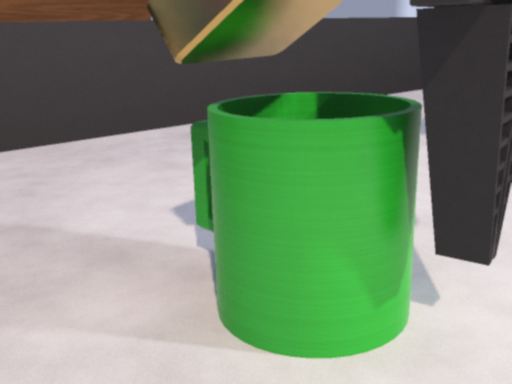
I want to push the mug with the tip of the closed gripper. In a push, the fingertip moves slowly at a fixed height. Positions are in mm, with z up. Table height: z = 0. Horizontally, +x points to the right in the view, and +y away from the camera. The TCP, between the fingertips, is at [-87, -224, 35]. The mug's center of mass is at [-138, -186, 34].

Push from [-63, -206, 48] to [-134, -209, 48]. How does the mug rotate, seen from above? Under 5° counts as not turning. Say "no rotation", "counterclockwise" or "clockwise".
clockwise
